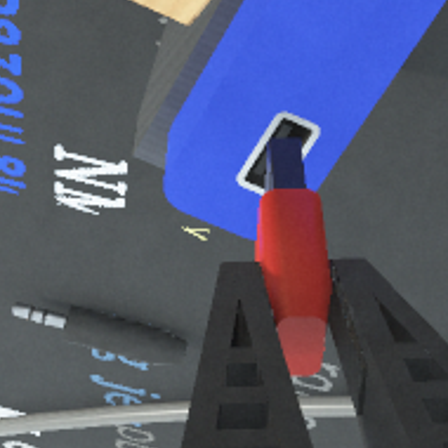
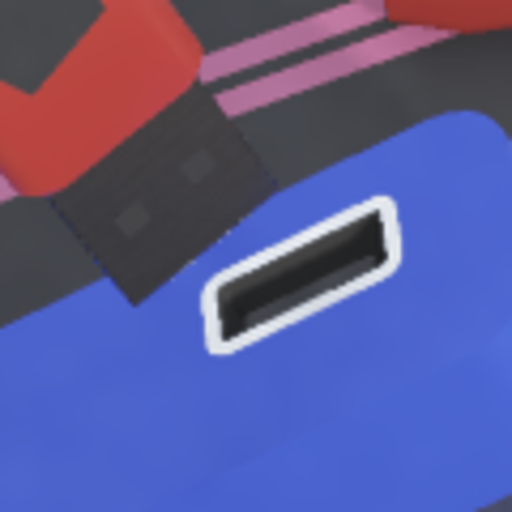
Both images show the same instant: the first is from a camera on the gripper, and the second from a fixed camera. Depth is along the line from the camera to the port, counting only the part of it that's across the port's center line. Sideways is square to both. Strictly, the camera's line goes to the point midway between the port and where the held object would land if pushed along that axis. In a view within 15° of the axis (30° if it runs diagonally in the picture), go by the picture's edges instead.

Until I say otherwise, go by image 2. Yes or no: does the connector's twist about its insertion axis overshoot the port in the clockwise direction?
No

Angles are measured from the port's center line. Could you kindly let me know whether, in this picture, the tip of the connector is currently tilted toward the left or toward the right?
The tip is tilted toward the left.

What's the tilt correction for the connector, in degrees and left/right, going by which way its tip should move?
4° right

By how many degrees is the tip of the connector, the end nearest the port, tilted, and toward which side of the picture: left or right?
4° to the left

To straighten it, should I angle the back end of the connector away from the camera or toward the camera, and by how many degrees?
Toward the camera, 4 degrees

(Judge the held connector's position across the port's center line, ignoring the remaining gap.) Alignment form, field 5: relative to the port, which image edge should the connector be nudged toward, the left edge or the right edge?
Right edge

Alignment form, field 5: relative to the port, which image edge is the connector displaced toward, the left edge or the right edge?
Left edge

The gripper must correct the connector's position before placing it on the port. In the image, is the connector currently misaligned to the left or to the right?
To the left
